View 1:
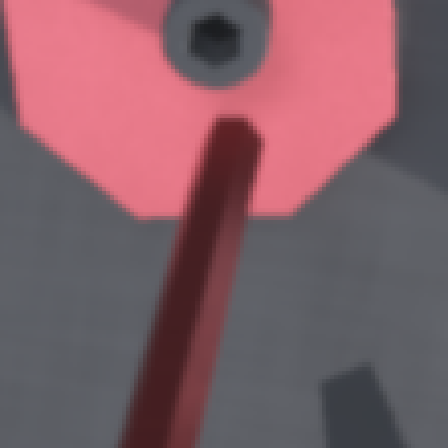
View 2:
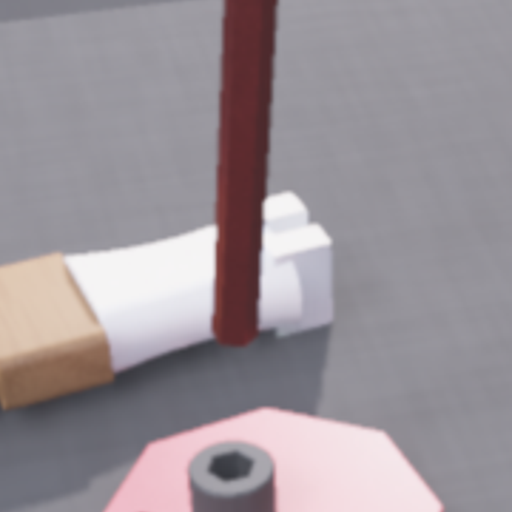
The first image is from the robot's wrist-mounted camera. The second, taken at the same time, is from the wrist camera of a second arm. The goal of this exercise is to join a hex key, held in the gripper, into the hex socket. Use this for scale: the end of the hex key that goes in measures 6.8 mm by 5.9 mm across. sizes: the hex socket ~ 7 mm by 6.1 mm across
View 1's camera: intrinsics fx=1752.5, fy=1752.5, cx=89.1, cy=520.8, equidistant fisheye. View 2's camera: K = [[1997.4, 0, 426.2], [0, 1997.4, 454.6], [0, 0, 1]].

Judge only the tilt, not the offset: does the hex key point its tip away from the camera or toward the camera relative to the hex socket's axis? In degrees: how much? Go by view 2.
away, 1.3°
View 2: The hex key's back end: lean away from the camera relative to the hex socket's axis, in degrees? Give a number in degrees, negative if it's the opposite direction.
-1.3
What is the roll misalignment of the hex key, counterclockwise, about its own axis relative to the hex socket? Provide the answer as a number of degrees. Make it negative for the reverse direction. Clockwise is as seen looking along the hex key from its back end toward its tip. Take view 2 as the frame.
-22.6
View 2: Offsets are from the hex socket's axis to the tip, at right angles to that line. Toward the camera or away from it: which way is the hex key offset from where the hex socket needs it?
Away
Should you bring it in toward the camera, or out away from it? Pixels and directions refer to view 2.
In toward the camera
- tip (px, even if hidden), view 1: (233, 139)
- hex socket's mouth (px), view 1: (214, 41)
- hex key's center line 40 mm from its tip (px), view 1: (177, 364)
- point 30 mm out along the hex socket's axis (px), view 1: (189, 153)
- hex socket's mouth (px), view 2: (231, 465)
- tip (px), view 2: (234, 335)
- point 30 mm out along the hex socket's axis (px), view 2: (218, 296)
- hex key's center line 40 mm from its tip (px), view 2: (246, 85)
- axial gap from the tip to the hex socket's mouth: 20 mm
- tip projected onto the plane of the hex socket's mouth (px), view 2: (242, 445)
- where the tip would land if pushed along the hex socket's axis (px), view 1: (246, 66)
